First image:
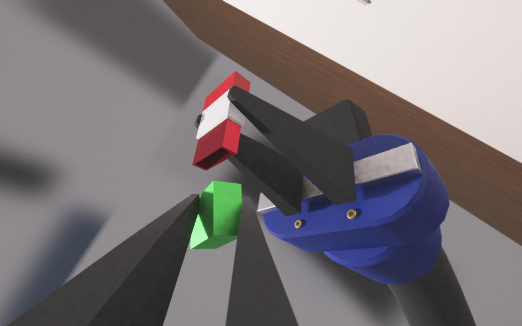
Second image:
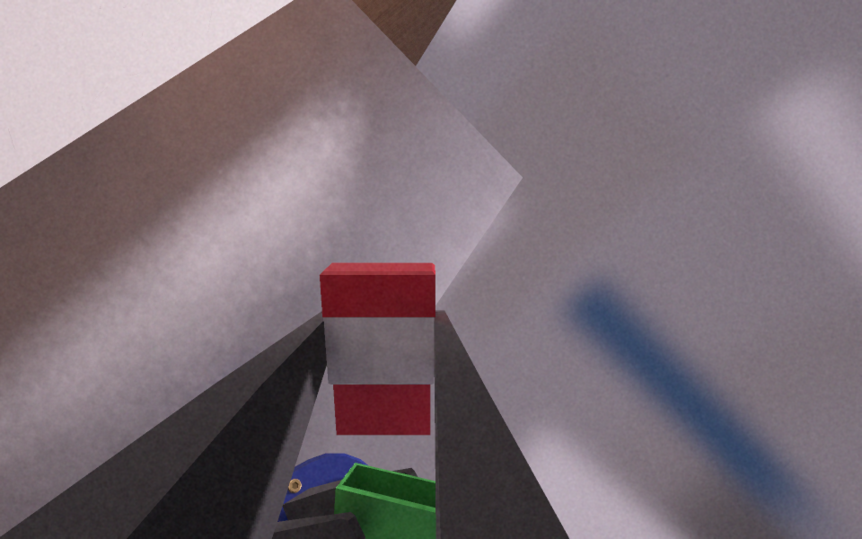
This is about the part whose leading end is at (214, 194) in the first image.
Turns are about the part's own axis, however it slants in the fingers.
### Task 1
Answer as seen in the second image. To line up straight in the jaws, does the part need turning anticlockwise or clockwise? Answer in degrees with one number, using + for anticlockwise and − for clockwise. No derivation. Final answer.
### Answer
-27
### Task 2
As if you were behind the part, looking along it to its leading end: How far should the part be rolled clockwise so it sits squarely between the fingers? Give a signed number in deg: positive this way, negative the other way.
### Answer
-27
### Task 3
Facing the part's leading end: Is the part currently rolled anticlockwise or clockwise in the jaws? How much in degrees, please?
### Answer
anticlockwise, 27°
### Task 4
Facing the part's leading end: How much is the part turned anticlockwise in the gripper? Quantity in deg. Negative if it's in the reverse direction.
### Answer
27
